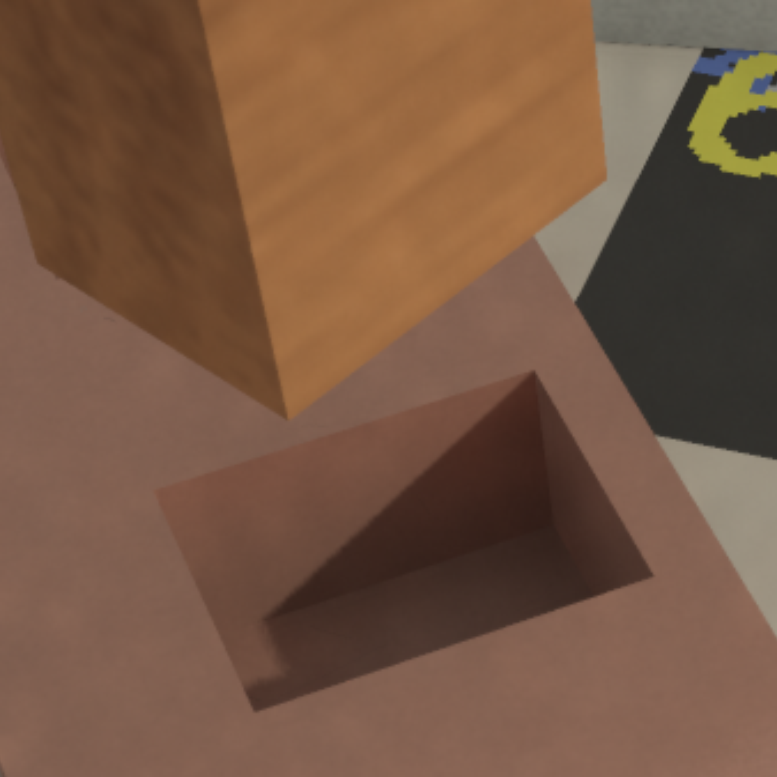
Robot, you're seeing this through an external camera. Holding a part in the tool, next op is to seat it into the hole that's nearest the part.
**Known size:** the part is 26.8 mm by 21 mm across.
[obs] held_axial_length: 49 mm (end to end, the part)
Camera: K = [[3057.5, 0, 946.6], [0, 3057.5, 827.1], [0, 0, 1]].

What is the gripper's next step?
Twist the part 26° clockwise, as seen from its upper end. Shift the part 1.0 mm right. Then push it straight in.
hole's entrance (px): [401, 533]
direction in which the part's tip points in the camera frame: [-0.01, 0.62, 0.79]
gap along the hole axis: 26.6 mm
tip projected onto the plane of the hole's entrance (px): [386, 538]
